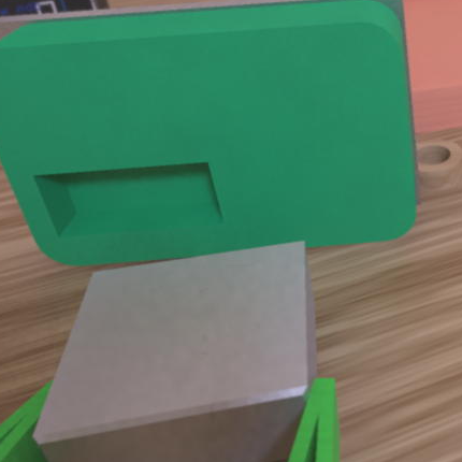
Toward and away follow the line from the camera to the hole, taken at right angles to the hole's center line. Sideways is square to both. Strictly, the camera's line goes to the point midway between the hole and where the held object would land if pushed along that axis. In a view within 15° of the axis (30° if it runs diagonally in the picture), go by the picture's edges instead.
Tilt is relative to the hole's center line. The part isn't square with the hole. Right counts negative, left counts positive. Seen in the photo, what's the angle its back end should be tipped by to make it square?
9°
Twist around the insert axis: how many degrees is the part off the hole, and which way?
2°, clockwise
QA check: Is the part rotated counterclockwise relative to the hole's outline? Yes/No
No
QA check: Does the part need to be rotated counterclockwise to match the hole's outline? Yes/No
Yes
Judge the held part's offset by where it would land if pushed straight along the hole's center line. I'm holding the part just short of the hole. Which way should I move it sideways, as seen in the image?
Left.
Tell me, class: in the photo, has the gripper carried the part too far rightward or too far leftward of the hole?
It has carried it too far rightward.
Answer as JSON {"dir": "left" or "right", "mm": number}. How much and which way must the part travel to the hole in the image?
{"dir": "left", "mm": 24}
